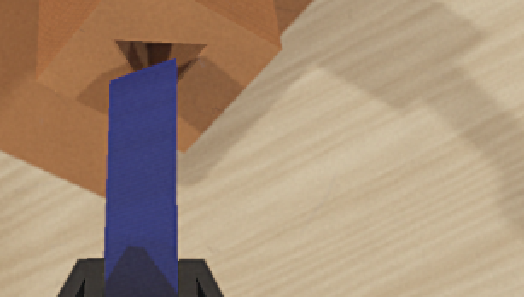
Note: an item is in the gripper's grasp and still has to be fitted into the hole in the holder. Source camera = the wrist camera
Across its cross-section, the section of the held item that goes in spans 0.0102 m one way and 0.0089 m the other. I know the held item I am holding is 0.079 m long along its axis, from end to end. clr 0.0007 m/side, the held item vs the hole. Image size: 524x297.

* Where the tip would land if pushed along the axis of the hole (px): (152, 66)
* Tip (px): (153, 78)
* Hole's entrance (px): (159, 65)
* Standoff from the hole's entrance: 2.7 mm
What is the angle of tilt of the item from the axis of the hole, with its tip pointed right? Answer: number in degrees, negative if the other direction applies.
3.1
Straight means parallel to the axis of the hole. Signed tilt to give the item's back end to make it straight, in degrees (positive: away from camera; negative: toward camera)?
-12.6°
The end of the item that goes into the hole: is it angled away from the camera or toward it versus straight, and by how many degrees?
Toward the camera, 12.6°
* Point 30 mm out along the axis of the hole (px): (169, 222)
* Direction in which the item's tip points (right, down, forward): [-0.04, -0.77, 0.63]
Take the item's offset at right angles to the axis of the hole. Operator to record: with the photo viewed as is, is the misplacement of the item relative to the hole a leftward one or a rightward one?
Leftward
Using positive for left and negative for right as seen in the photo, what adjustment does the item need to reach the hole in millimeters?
-0.9 mm
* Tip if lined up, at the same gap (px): (159, 77)
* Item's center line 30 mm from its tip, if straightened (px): (163, 240)
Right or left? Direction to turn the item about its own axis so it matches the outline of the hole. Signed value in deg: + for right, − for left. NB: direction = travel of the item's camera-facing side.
34.2
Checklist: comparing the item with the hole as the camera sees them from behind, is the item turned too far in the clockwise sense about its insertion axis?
No
